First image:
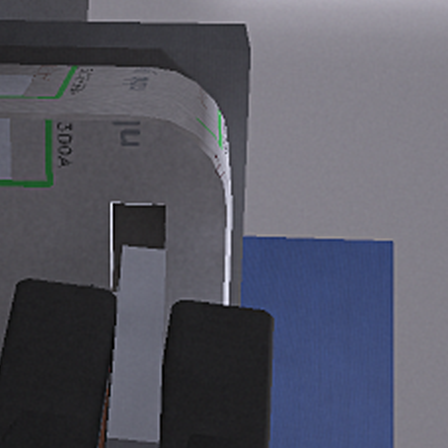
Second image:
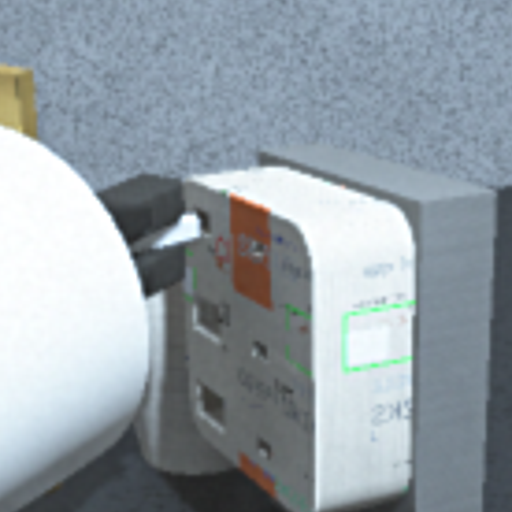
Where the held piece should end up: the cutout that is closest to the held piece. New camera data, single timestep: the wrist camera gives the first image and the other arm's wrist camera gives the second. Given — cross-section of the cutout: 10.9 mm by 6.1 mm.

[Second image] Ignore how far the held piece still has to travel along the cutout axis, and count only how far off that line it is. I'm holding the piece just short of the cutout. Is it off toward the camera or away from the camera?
It's off toward the camera.
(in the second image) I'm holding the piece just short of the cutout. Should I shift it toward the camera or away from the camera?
I should shift it away from the camera.
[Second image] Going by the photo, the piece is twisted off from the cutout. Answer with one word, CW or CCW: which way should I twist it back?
CCW
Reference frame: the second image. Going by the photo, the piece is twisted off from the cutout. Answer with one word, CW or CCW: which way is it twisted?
CW
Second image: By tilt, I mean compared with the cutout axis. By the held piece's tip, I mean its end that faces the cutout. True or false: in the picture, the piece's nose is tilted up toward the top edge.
True
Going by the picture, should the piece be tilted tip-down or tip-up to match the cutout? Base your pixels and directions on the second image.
tip-down
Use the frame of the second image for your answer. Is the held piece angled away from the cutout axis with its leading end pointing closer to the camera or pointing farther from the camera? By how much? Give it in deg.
farther, 21°
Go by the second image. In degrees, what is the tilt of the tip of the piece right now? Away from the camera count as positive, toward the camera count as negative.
+21°
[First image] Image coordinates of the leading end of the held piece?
(140, 278)
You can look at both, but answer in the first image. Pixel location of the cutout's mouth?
(137, 248)
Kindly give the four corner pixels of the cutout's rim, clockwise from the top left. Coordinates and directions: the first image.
(111, 203), (164, 205), (163, 292), (111, 290)
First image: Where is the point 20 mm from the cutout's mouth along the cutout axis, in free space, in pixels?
(125, 327)
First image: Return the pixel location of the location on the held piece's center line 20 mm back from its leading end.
(131, 427)
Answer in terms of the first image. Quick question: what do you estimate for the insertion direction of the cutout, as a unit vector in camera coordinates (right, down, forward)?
[0.09, -0.29, 0.95]
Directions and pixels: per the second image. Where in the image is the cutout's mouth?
(201, 222)
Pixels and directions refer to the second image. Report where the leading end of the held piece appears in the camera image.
(184, 223)
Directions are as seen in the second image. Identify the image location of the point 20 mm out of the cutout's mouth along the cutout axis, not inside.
(130, 232)
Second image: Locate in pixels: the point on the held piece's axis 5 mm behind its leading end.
(170, 226)
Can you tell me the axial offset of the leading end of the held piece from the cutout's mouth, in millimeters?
5 mm
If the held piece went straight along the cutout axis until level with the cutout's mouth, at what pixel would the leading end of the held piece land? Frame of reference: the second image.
(203, 220)
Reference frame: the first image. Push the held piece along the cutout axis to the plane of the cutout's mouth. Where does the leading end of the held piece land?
(143, 259)
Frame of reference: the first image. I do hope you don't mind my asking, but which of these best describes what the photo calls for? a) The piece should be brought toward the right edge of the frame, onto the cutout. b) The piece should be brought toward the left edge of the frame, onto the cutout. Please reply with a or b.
b
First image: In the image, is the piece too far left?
No
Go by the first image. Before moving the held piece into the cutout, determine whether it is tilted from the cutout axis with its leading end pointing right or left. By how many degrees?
left, 4°
